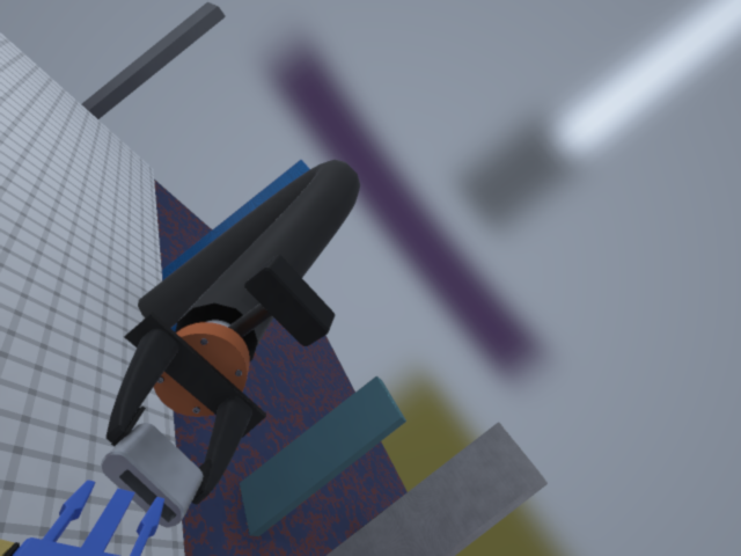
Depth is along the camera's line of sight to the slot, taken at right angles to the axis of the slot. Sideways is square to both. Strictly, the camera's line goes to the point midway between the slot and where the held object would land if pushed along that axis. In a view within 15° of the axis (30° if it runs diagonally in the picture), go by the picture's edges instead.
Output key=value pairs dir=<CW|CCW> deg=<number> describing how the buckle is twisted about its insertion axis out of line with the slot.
dir=CCW deg=25

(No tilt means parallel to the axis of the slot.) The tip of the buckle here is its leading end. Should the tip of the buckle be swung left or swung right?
It should be swung right.

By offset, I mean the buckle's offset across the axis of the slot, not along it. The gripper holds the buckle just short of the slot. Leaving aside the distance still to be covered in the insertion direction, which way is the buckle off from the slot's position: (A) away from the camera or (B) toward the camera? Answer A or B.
B

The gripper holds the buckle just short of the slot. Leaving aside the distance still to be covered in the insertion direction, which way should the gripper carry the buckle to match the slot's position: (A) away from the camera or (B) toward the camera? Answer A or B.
A

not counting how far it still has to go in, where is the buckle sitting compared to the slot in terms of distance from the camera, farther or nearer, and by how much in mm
nearer, 20.0 mm
